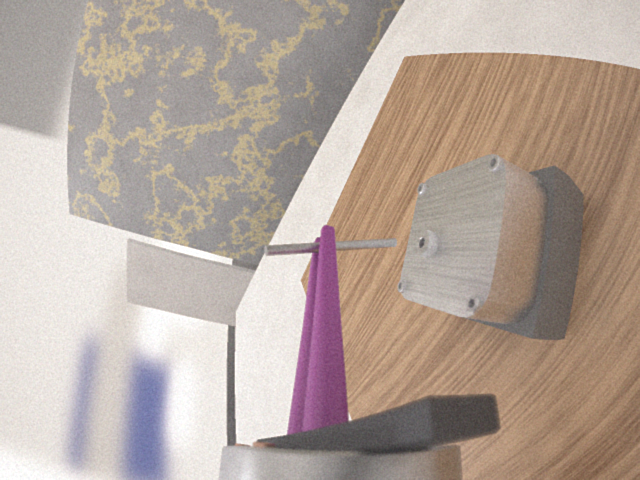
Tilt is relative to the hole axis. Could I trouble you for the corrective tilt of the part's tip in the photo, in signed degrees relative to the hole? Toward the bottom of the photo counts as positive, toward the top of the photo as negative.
+15°

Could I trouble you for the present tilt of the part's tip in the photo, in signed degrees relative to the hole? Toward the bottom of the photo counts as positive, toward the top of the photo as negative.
-15°

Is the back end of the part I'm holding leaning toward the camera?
Yes.

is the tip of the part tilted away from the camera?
yes

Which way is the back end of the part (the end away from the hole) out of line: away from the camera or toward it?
Toward it

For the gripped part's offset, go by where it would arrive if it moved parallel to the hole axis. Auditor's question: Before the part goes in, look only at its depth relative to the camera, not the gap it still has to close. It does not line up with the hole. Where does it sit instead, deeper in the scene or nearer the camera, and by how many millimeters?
Deeper in the scene, 8.4 mm

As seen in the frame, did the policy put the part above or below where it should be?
Below
